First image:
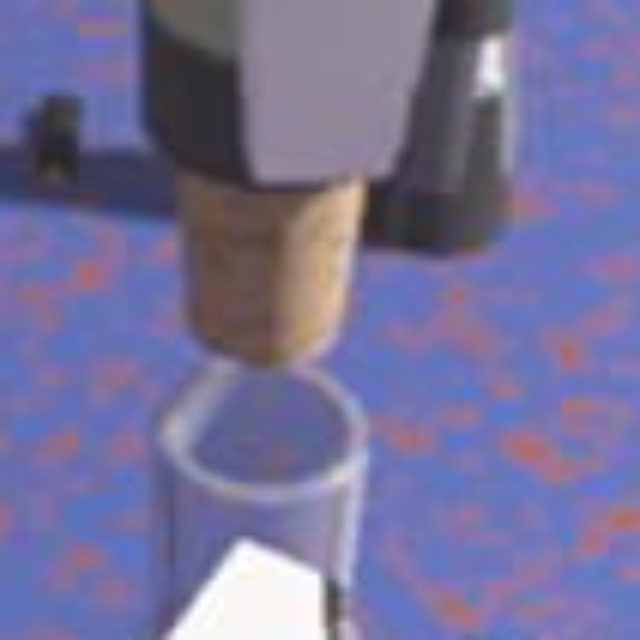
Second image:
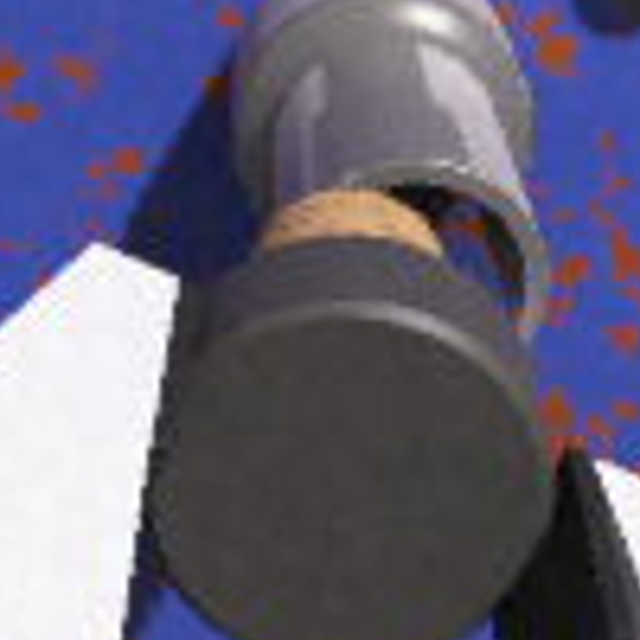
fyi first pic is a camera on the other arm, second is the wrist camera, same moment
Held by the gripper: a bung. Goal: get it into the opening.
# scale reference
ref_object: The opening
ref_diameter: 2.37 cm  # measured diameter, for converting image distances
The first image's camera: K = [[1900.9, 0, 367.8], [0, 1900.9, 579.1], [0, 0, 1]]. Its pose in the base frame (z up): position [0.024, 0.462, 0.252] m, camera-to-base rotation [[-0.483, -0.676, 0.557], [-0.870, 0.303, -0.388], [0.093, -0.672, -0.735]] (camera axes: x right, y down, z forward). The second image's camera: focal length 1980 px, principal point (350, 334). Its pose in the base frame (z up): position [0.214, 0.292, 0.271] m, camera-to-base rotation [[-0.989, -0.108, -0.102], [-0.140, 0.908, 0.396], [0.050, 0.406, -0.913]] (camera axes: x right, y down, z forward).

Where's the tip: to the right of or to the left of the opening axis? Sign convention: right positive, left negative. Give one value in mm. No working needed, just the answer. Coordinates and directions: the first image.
-0.8

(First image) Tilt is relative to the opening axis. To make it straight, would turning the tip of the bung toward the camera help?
No

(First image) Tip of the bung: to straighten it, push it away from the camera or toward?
Away

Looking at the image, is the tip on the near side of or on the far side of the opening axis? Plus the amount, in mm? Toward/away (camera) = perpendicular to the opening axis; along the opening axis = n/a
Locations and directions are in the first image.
Far side, 9.1 mm

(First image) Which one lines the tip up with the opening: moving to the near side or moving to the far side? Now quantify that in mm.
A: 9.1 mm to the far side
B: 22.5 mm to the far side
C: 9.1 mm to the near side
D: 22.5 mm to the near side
C
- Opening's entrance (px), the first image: (260, 424)
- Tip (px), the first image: (261, 320)
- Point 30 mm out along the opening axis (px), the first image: (273, 244)
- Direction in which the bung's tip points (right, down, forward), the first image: [-0.08, 0.71, 0.70]
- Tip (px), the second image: (347, 285)
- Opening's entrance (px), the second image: (415, 288)
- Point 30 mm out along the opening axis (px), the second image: (440, 414)
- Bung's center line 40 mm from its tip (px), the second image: (346, 461)
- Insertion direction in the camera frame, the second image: [-0.05, -0.41, 0.91]
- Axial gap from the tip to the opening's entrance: 10.3 mm
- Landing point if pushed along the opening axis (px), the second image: (342, 247)
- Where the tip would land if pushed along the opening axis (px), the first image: (257, 378)

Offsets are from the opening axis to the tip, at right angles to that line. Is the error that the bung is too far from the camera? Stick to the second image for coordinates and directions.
No

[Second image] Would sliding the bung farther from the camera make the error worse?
No
